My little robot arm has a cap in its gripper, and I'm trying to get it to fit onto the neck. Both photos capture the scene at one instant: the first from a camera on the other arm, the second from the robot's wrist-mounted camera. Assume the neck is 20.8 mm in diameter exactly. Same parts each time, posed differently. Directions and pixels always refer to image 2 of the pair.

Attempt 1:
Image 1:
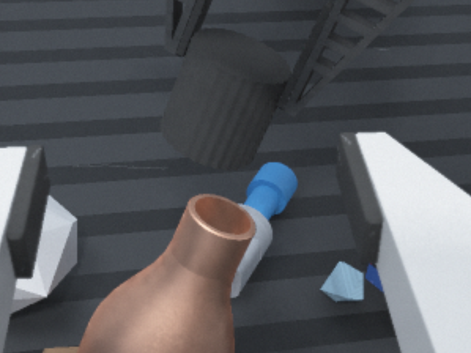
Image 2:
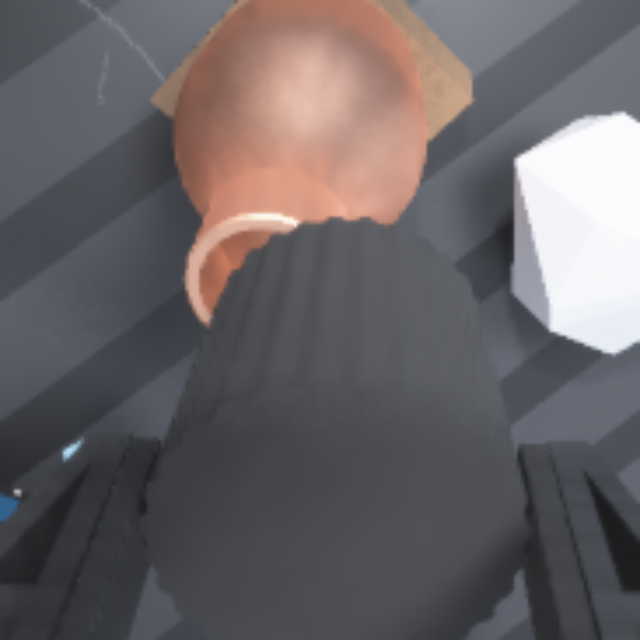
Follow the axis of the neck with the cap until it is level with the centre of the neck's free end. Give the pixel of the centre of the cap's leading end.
(354, 232)
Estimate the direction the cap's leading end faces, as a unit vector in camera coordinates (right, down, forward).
[-0.01, -0.43, 0.90]

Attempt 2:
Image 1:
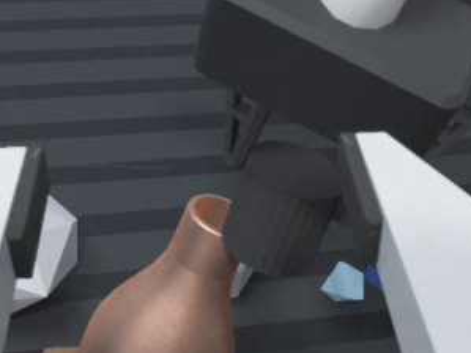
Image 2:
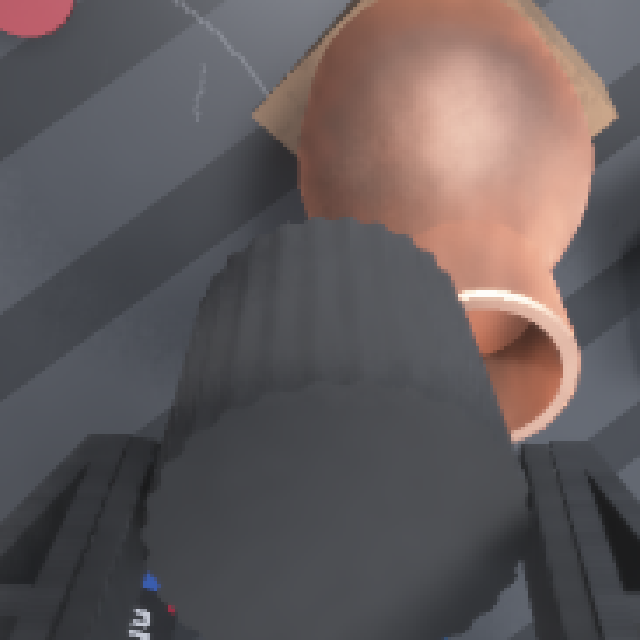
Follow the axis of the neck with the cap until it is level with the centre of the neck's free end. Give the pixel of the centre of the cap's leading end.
(333, 330)
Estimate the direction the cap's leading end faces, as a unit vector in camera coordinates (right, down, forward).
[-0.09, -0.42, 0.90]

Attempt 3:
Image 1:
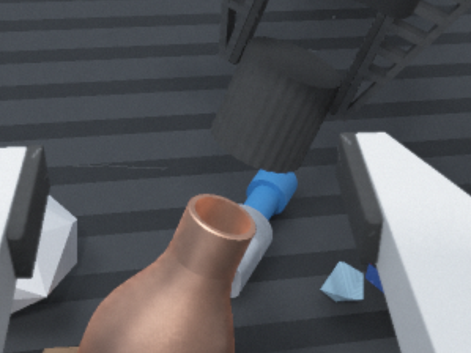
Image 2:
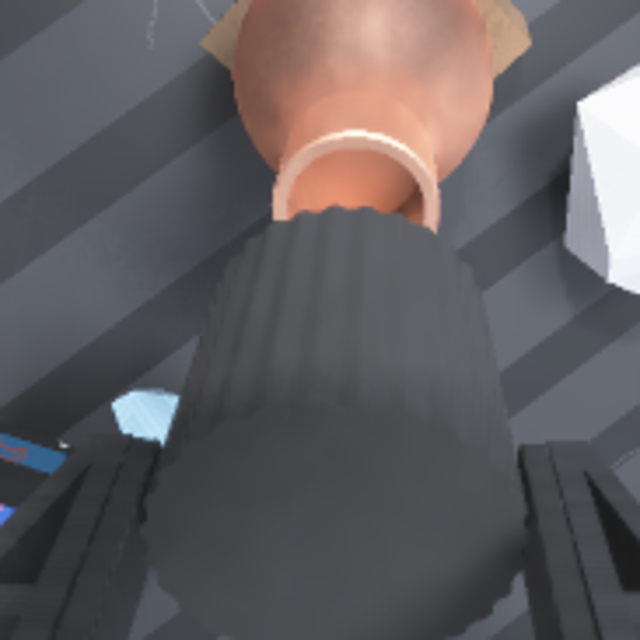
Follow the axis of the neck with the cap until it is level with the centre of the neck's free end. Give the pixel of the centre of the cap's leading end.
(356, 212)
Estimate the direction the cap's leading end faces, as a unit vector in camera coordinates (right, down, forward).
[-0.01, -0.50, 0.86]
